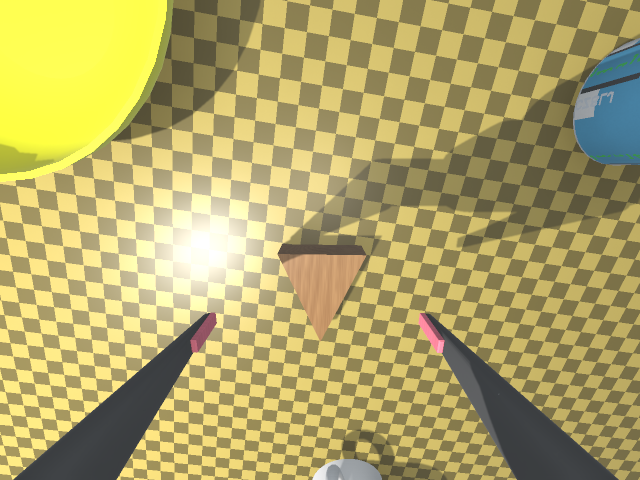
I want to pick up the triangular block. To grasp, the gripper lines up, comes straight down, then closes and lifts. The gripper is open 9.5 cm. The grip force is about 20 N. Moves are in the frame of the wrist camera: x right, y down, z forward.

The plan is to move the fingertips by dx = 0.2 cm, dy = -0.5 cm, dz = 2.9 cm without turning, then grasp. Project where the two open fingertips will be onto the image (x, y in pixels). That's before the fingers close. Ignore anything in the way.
(239, 293) and (402, 293)

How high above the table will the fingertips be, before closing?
3.0 cm

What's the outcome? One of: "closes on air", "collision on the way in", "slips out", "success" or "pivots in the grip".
closes on air

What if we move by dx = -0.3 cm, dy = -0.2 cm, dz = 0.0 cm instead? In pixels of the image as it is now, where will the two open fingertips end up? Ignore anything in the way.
(210, 313) and (412, 313)
